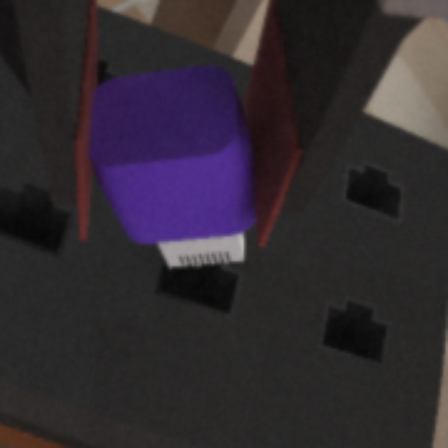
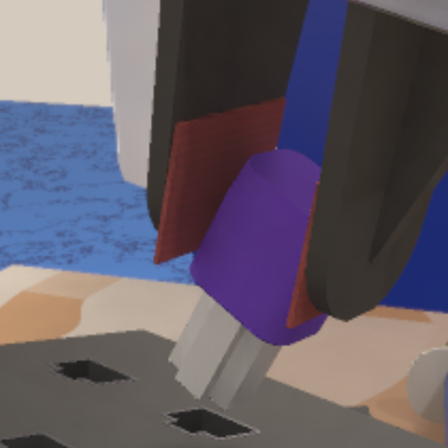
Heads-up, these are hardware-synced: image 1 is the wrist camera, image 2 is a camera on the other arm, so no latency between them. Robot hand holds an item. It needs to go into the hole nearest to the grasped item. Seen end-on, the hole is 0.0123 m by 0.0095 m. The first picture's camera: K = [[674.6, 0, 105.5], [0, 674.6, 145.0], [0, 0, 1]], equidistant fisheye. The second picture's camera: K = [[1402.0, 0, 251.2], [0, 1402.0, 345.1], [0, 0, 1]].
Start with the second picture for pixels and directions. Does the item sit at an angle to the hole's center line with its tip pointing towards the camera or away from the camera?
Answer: away
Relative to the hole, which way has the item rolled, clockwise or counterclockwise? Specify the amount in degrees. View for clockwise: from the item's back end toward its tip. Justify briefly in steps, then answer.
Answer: Across its tip, its midline runs from [181, 354] to [238, 406]
Matched to the hole, that would run from [188, 353] to [230, 408]
So it's rolled about 15° counterclockwise
Final answer: 15° counterclockwise
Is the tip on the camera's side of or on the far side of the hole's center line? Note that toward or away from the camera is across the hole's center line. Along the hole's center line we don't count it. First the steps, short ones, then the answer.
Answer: The second picture: tip at [209, 380], hole at [210, 422]
The first picture: tip at [206, 245], hole at [200, 282]
Let g be the gap along the axis, d the offset away from the second picture's camera, and s the offset to the right in the second picture
s ≈ -0.7 mm
In the second picture it looks 6.1 mm out along the axis: 0.96 g + 0.3 d = 6.1
In the first picture it looks -3.6 mm across the axis (down is positive): 0.98 d - 0.2 s = -3.6
Solving: g = 7.5 mm, d = -3.8 mm
Final answer: camera's side
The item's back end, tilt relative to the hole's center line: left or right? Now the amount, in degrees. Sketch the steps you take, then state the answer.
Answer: Tip at [209, 380]
30 mm back along its center line: [300, 214]
If it were straight, that would be at [228, 171]
The difference has a component of 73.9 px right
At about 7.4 px/mm, that's 73.9 / 7.4 = 10.0 mm
Its back end leans asin(10.0 / 30) = 19° that way, so its tip points left
Final answer: 19° right
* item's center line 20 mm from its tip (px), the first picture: [183, 178]
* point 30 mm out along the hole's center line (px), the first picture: [276, 211]
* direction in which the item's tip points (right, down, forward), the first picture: [0.28, 0.56, 0.78]
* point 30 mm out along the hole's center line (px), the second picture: [229, 221]
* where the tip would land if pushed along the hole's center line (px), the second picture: [204, 430]
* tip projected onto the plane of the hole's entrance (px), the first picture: [191, 261]
